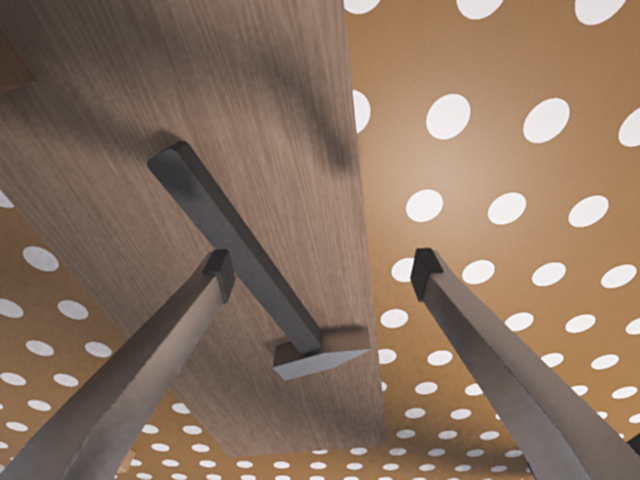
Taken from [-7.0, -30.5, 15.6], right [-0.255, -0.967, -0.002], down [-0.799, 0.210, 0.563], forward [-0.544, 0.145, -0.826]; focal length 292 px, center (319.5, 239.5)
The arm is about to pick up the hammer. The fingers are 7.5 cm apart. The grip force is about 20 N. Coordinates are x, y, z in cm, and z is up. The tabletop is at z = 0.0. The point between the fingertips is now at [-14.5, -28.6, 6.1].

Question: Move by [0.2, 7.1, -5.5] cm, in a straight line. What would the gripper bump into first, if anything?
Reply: Nothing

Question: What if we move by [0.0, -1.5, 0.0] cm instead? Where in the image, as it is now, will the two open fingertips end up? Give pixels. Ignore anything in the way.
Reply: [265, 257] and [448, 256]

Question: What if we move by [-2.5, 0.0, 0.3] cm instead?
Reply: [254, 310] and [418, 309]
